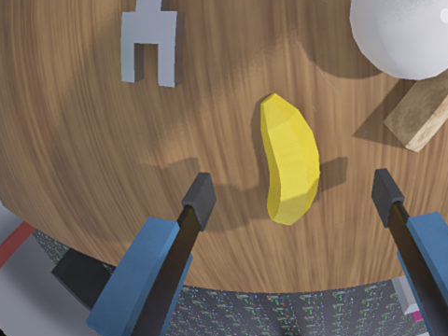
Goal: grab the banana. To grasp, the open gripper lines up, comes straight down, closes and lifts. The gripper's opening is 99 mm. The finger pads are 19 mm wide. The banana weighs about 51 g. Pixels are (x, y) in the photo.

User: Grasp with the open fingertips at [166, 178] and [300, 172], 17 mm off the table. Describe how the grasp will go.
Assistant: A finger hits the banana on the way in.
